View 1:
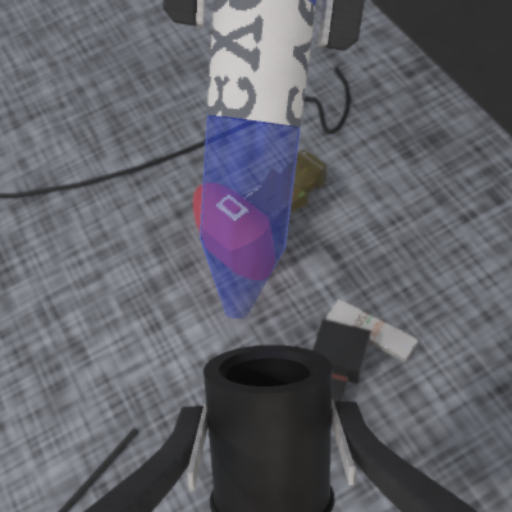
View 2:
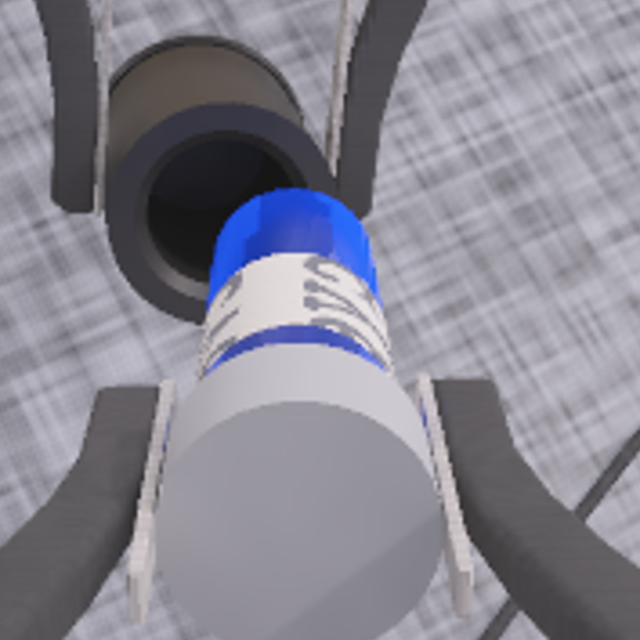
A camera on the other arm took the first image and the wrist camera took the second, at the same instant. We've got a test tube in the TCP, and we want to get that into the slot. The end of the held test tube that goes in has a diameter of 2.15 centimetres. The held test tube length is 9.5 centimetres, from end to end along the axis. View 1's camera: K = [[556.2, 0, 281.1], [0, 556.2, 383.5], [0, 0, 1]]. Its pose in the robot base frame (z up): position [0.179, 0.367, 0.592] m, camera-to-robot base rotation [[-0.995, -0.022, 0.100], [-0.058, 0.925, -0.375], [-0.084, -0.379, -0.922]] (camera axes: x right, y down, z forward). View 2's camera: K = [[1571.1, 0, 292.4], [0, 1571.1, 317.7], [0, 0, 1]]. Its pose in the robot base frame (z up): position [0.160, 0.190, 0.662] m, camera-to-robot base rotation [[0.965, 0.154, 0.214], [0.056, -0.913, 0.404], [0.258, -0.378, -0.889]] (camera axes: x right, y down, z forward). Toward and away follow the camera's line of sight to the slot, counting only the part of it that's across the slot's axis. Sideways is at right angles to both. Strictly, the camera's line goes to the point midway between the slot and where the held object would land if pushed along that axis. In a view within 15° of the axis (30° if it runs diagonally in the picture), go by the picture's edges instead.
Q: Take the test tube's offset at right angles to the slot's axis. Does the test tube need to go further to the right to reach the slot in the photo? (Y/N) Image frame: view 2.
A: N
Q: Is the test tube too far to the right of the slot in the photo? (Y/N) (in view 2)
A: Y
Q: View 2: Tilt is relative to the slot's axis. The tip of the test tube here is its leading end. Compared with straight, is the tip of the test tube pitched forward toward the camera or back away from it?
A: The tip is pitched back away from the camera.
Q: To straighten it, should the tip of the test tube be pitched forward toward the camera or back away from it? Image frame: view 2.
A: The tip should be pitched forward toward the camera.
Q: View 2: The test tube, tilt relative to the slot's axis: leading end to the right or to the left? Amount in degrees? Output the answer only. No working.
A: Right, 7 degrees
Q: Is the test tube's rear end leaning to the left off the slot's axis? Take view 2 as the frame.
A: Yes
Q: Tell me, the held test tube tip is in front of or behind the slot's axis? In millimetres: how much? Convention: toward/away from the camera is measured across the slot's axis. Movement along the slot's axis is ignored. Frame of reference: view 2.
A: In front, 0.6 mm
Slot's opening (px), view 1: [267, 366]
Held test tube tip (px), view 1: [236, 315]
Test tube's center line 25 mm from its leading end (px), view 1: [245, 218]
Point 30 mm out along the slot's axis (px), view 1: [264, 260]
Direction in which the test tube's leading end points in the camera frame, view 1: [-0.12, 0.91, 0.40]
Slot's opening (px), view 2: [223, 217]
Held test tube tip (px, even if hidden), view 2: [292, 224]
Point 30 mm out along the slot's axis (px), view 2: [247, 282]
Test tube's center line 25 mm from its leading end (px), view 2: [293, 279]
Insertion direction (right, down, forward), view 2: [-0.15, -0.36, 0.92]
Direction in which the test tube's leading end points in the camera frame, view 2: [-0.01, -0.35, 0.94]
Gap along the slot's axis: 16.7 mm
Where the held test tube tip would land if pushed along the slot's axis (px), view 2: [276, 191]
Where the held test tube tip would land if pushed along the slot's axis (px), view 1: [239, 373]
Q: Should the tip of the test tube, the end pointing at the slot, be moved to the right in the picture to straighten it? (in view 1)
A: Yes
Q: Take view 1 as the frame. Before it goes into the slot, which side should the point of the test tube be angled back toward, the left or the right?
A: It should be angled back toward the right.
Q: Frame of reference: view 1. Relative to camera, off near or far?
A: Near
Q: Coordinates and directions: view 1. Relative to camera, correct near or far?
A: Far
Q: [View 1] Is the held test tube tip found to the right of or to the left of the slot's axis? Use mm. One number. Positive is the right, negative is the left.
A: -8.1
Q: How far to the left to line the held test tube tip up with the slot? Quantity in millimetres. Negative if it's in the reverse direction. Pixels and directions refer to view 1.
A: -8.1
